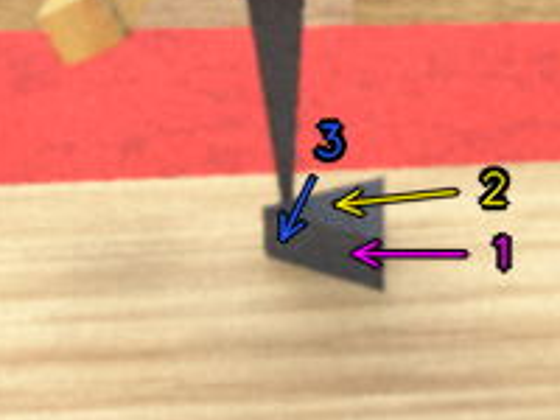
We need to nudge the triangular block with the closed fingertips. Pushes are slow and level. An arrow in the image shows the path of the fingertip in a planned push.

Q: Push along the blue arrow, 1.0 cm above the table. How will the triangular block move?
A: It slides, and turns counterclockwise by about 30° (seen from above).
